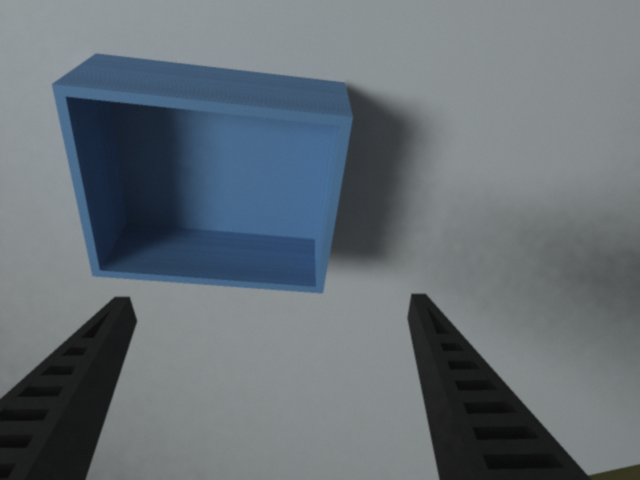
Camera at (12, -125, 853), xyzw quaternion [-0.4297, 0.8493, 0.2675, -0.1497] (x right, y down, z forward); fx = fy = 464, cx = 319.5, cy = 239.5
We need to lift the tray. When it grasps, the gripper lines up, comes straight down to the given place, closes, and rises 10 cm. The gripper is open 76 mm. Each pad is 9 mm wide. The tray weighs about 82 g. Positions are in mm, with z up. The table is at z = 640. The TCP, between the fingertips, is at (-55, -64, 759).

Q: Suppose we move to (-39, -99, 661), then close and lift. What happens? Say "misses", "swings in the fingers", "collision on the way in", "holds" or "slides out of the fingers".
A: collision on the way in

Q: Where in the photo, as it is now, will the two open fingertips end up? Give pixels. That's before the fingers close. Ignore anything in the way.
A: (235, 77) and (422, 77)

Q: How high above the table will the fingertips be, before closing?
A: 21 mm

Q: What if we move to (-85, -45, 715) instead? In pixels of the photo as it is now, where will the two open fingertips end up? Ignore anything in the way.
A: (192, 295) and (384, 293)

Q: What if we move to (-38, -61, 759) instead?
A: (77, 274) and (370, 272)

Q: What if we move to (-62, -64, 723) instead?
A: (181, 247) and (400, 246)

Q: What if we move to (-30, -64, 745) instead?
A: (76, 218) and (354, 217)

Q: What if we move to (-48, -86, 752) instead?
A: (177, 238) and (463, 236)

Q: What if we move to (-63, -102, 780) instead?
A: (252, 319) and (596, 316)

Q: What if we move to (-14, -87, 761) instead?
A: (56, 154) and (413, 153)
